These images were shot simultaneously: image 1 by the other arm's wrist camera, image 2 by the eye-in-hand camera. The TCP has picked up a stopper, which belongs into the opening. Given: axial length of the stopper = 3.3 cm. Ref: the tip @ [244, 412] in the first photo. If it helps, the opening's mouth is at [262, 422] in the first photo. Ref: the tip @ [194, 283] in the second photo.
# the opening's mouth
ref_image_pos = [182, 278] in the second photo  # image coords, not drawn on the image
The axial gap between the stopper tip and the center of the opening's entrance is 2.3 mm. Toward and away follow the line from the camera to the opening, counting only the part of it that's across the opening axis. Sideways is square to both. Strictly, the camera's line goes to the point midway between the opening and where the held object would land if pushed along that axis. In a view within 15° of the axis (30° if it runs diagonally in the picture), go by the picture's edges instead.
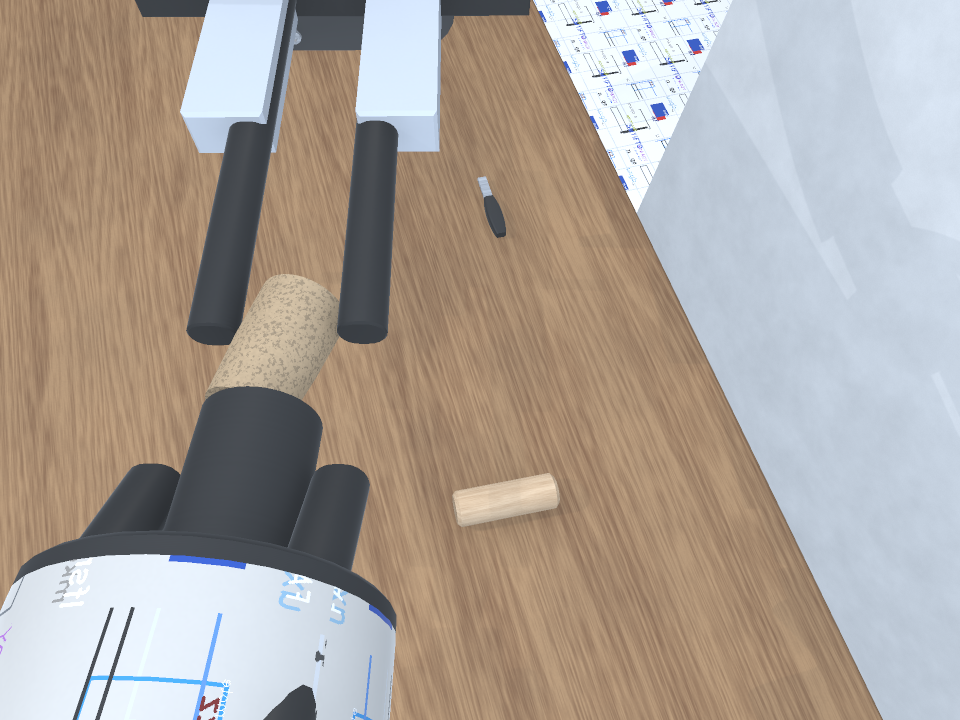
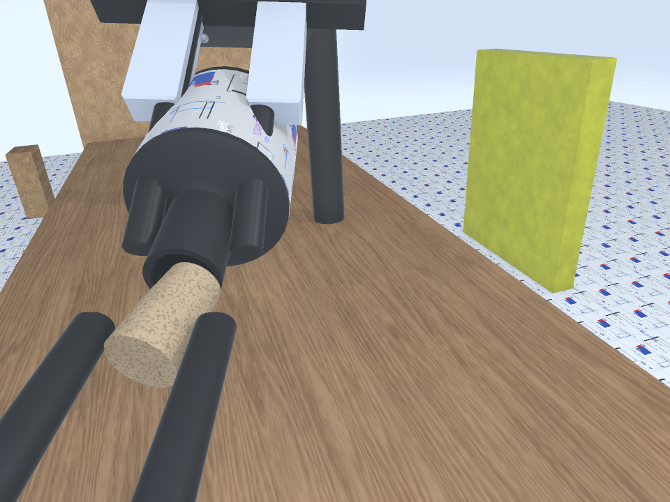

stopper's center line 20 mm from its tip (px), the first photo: [282, 344]
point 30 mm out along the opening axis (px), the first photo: [287, 319]
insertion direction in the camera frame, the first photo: [0.00, 0.77, -0.63]
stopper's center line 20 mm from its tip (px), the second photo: [163, 329]
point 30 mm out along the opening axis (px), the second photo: [157, 352]
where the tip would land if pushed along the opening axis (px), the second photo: [196, 278]
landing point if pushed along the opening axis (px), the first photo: [241, 421]
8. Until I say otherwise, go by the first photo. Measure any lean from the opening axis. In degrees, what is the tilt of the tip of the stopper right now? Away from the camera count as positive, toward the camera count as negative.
+5°
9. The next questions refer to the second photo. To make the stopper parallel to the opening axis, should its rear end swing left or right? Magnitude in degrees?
13° right
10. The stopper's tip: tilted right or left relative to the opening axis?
right
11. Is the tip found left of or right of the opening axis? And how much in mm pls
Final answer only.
4.1 mm right
